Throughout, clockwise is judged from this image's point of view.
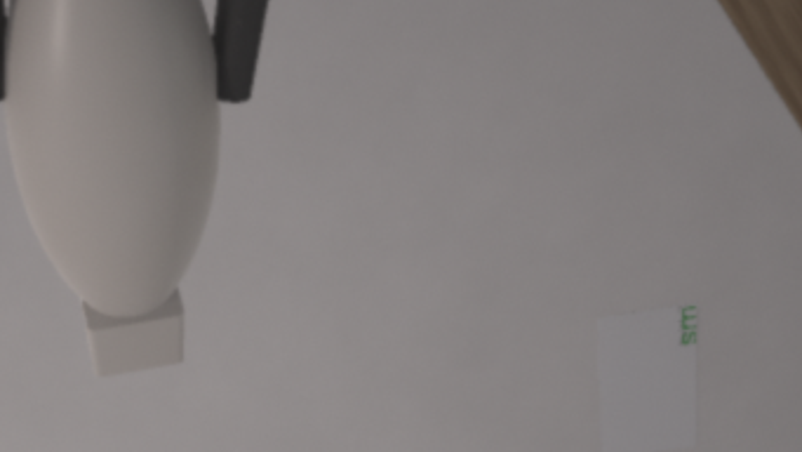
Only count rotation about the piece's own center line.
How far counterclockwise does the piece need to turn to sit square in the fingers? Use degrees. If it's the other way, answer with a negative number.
-9
